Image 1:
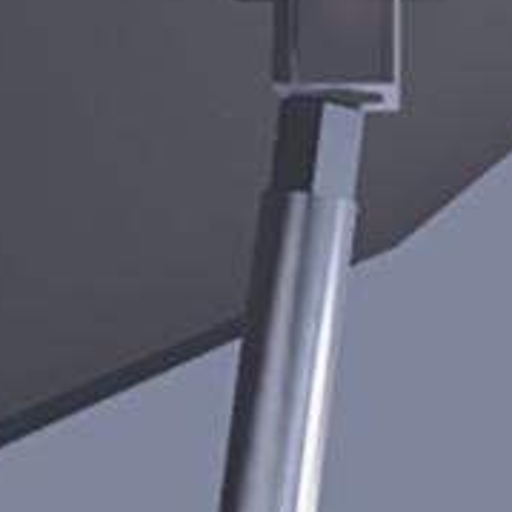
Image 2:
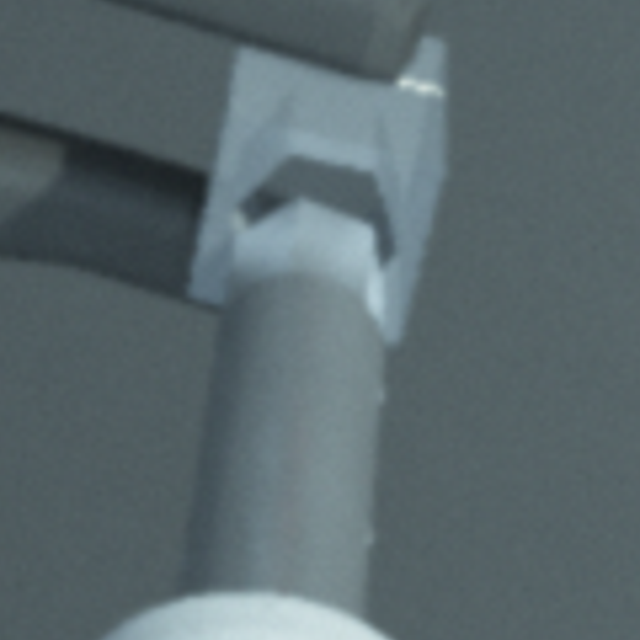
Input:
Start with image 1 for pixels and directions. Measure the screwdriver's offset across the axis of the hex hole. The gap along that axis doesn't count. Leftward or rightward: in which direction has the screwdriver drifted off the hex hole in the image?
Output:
Leftward
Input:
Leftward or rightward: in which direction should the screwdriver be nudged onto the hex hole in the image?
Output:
Rightward
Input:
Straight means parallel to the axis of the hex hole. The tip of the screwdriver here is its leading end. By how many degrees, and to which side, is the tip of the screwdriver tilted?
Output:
7° to the right
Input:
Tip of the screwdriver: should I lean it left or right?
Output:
Left.
